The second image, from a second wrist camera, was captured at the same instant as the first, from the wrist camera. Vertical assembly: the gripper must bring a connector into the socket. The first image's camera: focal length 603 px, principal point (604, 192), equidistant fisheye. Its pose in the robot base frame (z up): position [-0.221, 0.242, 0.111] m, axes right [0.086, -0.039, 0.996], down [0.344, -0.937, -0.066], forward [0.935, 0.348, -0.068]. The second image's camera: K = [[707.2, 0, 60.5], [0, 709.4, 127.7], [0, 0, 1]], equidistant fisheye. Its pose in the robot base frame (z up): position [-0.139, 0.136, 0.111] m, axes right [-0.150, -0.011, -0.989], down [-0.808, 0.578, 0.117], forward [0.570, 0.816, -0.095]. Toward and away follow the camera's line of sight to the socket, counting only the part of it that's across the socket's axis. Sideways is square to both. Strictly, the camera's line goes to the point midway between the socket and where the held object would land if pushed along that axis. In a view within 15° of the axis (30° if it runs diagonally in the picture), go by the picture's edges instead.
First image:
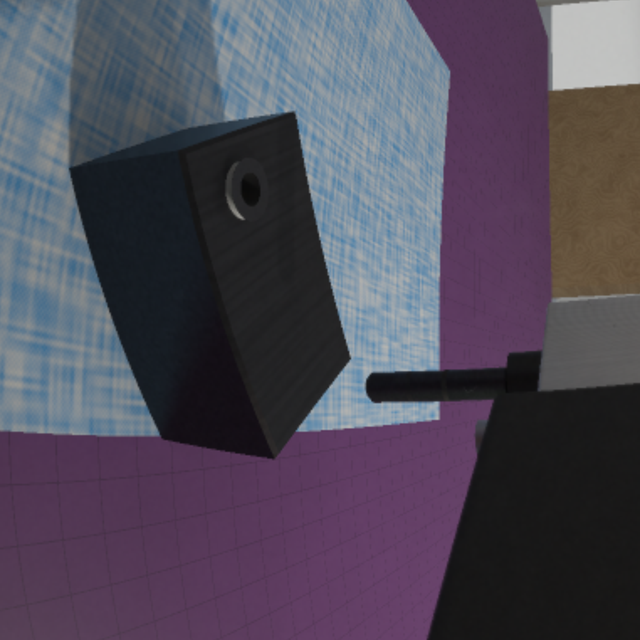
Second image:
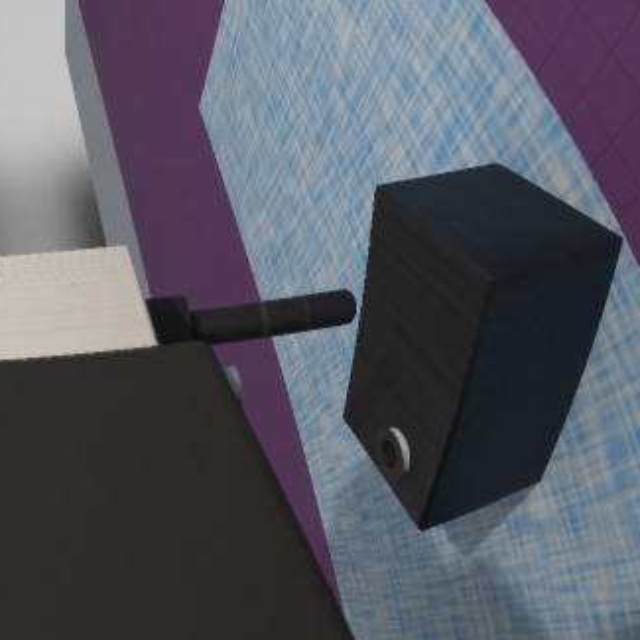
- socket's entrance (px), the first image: (250, 189)
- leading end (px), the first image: (369, 387)
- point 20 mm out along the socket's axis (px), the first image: (336, 181)
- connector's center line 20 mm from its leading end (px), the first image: (462, 385)
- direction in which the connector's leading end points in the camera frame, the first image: [-1.00, 0.09, -0.01]
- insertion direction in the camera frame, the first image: [-1.00, 0.07, 0.07]
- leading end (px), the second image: (351, 305)
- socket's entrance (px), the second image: (389, 454)
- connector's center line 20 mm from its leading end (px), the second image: (243, 322)
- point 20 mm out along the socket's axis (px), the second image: (306, 478)
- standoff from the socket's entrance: 16 mm
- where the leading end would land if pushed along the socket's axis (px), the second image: (426, 287)
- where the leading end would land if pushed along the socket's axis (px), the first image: (304, 383)
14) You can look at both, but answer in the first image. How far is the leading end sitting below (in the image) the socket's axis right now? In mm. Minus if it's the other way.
39
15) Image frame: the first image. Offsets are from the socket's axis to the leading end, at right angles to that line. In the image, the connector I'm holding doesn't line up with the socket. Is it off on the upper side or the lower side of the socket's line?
lower
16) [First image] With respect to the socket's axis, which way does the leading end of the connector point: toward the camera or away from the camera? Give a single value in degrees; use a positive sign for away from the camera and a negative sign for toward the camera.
-4
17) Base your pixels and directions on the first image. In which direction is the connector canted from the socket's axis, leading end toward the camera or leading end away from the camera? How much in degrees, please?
4 degrees toward
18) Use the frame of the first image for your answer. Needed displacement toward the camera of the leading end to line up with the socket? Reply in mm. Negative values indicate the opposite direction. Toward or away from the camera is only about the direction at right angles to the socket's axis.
18
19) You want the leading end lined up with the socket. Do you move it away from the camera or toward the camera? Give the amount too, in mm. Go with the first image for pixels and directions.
18 mm toward
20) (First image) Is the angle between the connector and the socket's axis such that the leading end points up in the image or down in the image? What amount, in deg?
2 degrees down
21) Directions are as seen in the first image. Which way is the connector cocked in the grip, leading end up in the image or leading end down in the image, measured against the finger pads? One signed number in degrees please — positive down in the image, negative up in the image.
0
